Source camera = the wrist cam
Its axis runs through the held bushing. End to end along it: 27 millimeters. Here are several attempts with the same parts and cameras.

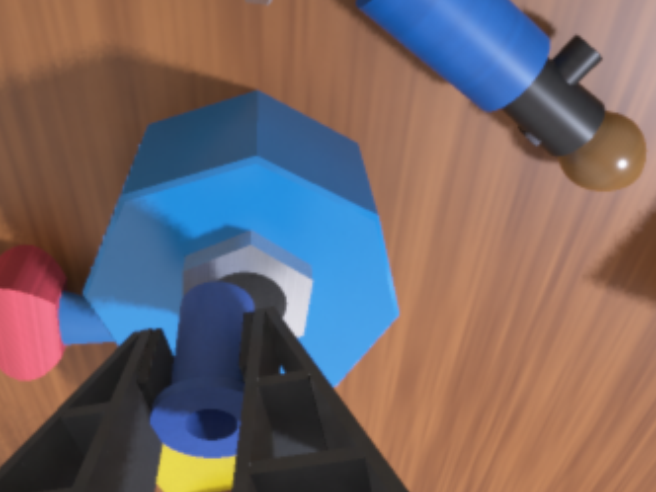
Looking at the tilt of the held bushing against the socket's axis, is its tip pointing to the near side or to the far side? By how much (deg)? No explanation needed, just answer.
near side, 3°

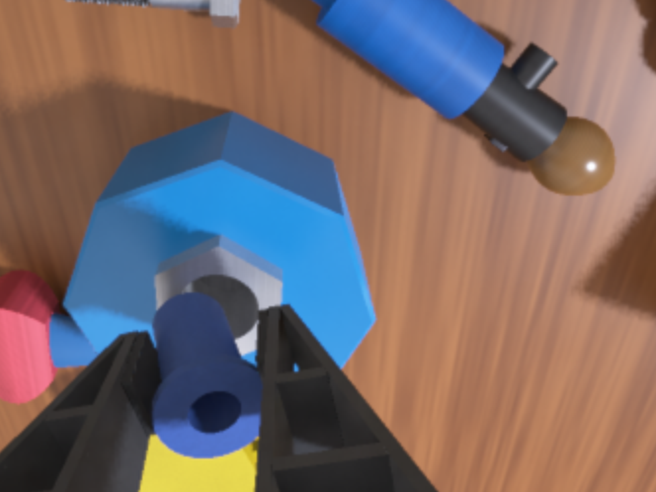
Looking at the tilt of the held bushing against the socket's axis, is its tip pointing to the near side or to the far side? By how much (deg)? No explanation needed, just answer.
far side, 7°

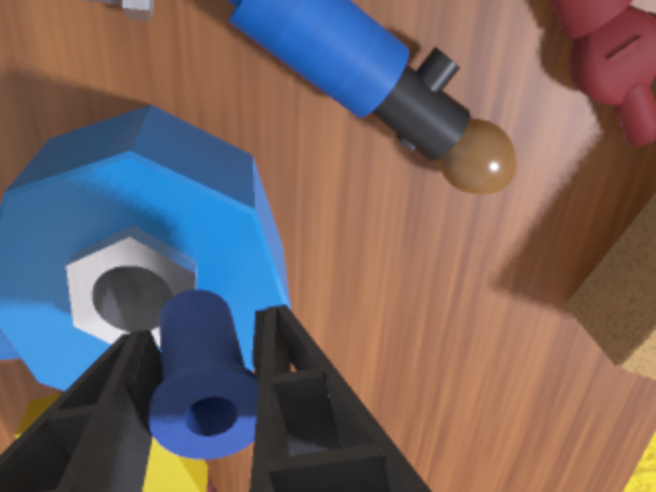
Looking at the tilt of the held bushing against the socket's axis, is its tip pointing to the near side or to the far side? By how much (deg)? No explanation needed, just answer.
far side, 2°

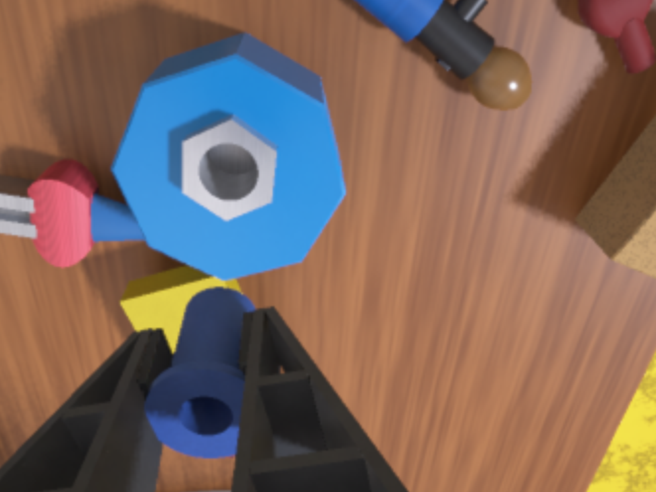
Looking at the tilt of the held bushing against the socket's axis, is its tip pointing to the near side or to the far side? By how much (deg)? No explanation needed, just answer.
far side, 1°

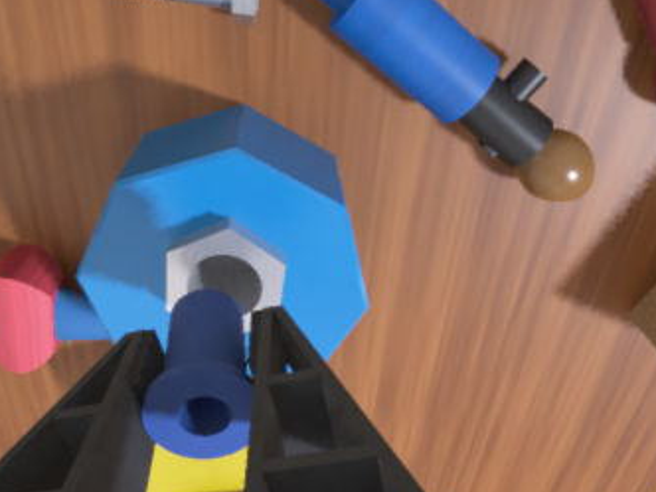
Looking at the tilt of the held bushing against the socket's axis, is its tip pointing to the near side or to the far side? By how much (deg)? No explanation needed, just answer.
far side, 2°

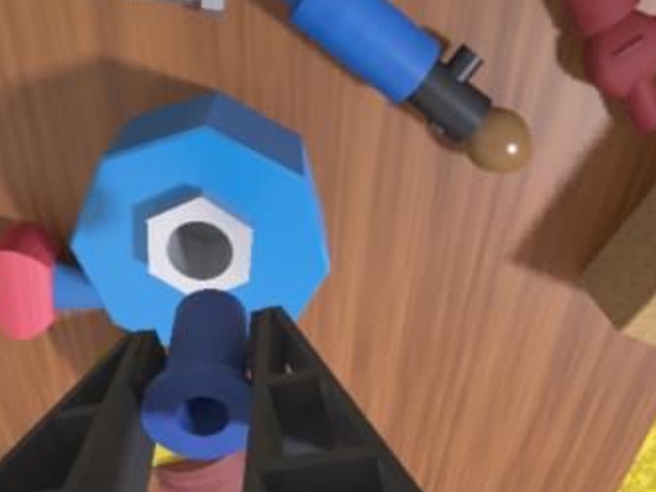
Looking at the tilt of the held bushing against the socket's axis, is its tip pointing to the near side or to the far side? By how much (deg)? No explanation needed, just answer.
far side, 1°

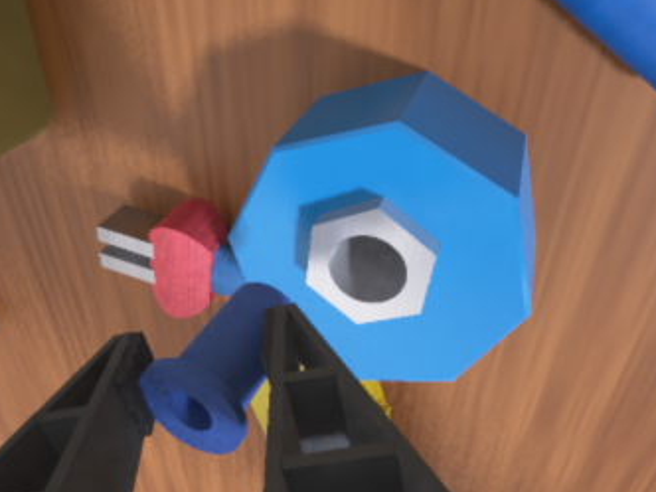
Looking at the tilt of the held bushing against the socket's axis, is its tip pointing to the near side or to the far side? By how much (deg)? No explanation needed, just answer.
near side, 3°

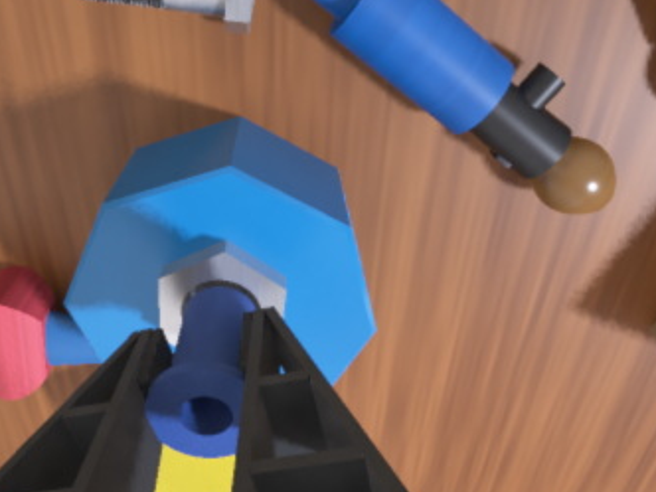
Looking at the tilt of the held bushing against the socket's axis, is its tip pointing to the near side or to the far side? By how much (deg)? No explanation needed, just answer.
0°
